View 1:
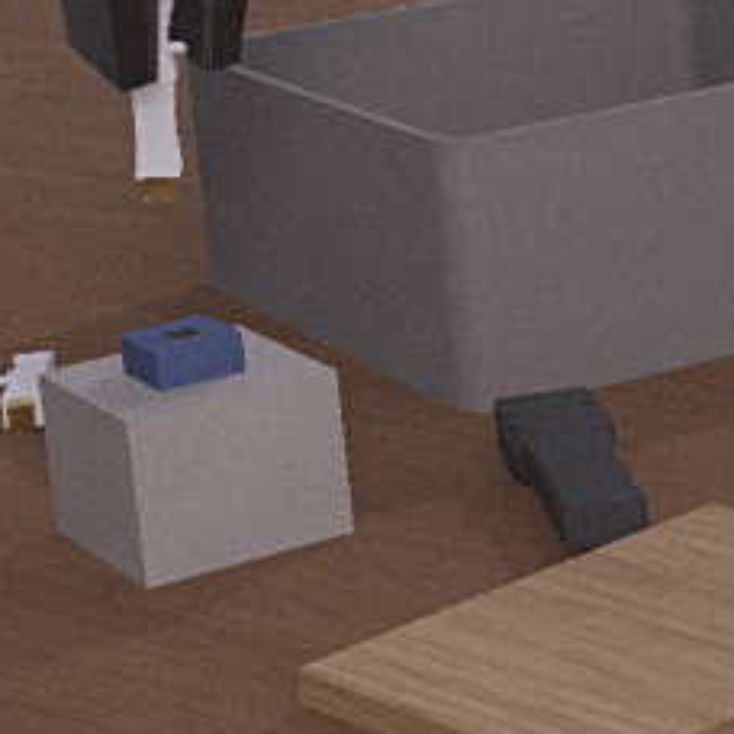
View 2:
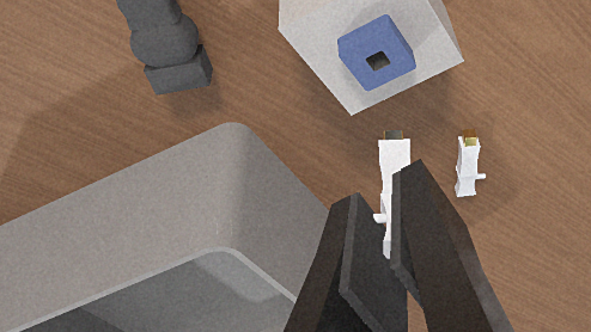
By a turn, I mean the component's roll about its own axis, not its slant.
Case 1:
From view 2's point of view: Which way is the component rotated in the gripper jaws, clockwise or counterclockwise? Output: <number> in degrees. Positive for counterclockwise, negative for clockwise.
-31
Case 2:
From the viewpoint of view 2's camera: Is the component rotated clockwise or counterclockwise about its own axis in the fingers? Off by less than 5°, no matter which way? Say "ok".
Clockwise
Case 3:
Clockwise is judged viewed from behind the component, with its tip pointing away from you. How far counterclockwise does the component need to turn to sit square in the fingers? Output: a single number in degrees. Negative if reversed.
31
